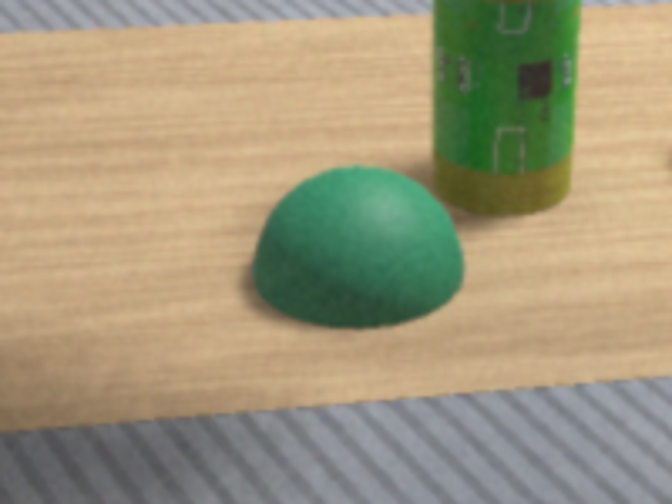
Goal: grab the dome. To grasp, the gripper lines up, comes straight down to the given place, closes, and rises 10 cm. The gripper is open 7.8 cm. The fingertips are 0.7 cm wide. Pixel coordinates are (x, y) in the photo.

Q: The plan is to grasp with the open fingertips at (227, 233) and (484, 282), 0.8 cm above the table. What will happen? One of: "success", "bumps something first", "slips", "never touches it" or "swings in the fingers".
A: success
